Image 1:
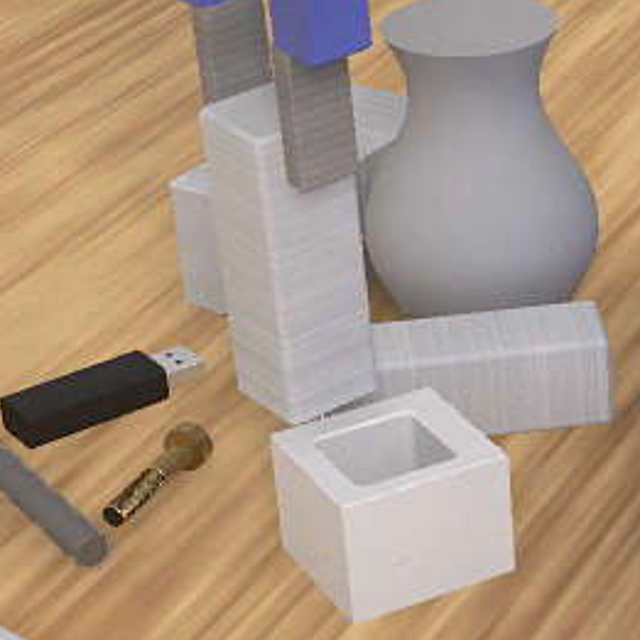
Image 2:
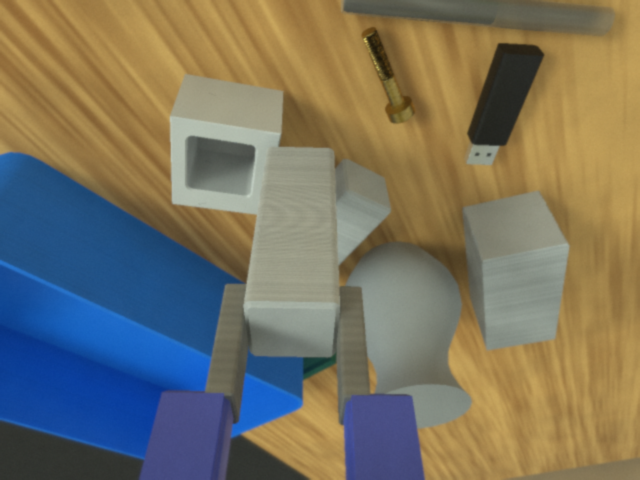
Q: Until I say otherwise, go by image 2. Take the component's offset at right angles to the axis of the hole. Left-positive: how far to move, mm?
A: 30.3 mm
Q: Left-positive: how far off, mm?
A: -30.3 mm
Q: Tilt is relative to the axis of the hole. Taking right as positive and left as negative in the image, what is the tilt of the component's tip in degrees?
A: 2.2°
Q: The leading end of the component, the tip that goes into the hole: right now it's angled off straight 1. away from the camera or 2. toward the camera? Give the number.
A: 1
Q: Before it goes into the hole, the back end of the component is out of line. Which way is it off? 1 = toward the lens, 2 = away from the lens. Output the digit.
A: 1
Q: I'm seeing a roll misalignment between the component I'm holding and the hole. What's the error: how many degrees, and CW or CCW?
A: 10.0° CCW
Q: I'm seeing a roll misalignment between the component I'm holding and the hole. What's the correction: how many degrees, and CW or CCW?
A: 10.0° CW
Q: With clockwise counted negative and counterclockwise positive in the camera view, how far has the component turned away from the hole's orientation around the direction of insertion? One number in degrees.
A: +10.0°
